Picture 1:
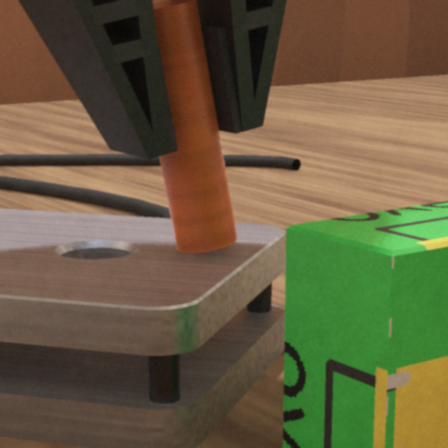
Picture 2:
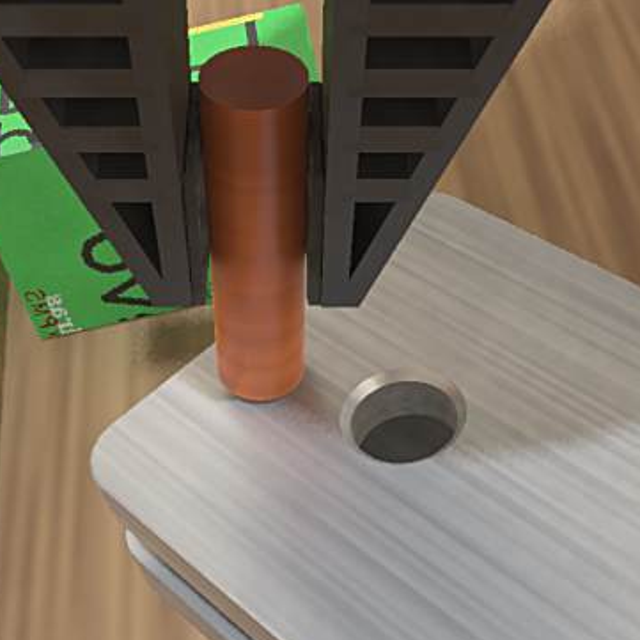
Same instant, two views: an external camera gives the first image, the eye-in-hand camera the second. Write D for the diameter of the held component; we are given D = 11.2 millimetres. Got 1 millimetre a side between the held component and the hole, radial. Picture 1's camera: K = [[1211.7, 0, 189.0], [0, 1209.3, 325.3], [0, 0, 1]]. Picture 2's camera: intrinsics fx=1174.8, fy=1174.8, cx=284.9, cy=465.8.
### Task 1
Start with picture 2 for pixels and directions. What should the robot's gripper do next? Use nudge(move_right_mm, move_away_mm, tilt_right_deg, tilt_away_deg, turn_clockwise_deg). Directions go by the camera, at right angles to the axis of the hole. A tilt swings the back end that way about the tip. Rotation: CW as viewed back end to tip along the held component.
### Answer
nudge(16.0, -12.3, -10, 3, 0)
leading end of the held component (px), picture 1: (207, 242)
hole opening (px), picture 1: (96, 249)
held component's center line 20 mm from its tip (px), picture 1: (187, 135)
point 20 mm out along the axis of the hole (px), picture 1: (93, 139)
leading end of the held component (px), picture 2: (260, 367)
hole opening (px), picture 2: (402, 415)
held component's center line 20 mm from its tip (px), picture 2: (257, 249)
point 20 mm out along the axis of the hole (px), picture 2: (383, 296)
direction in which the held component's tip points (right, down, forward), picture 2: [0.00, 0.61, 0.79]
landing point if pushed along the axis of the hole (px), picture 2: (262, 373)
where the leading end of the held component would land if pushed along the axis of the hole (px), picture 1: (207, 249)
